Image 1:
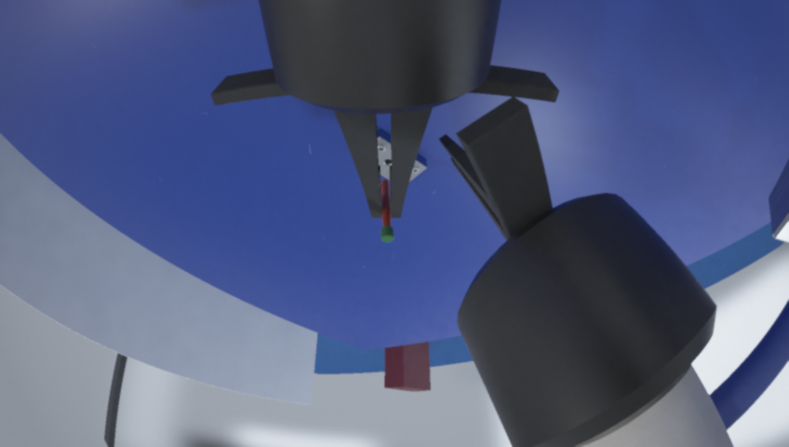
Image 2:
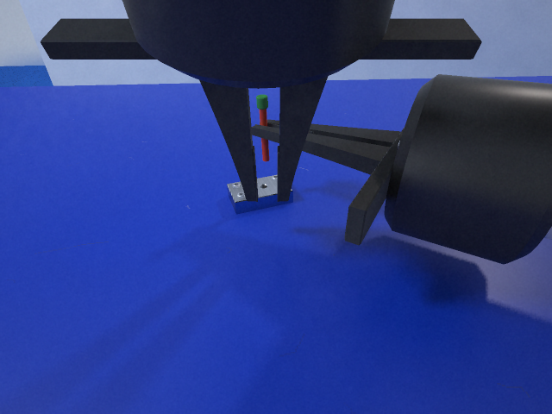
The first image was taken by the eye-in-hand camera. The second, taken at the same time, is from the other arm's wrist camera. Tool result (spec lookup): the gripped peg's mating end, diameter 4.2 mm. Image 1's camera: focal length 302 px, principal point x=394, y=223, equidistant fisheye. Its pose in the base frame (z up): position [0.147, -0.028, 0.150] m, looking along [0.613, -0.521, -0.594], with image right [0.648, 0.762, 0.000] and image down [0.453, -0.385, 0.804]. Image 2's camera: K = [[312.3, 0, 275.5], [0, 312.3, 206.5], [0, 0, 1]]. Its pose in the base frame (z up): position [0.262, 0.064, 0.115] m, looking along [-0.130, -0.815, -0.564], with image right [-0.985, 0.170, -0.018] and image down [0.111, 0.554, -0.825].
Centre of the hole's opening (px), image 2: x=263, y=186
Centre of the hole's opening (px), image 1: x=388, y=162
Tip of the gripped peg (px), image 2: x=266, y=159
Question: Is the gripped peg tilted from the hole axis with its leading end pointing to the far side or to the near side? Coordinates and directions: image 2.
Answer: Far side
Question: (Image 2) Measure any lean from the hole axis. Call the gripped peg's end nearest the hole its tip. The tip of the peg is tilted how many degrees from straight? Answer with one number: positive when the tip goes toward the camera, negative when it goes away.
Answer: -2°
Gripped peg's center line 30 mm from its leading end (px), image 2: x=263, y=113
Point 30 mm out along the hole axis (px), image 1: x=387, y=198
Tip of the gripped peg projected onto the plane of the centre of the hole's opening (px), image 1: x=385, y=160
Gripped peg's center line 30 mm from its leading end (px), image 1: x=386, y=223
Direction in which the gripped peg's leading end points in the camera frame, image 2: [0.04, 0.80, 0.60]
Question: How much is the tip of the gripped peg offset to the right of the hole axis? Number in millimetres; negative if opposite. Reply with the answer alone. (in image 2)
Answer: 2.3
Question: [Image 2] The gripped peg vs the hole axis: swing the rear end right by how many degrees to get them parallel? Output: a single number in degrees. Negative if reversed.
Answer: 1
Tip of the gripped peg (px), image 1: x=385, y=181
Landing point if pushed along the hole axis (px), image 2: x=267, y=185
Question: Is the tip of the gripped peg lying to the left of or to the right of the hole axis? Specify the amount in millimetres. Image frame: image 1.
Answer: Left, 1.5 mm
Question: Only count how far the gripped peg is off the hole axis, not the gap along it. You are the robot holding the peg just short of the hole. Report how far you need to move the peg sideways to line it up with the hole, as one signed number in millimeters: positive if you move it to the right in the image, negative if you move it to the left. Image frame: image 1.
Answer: +1.5 mm
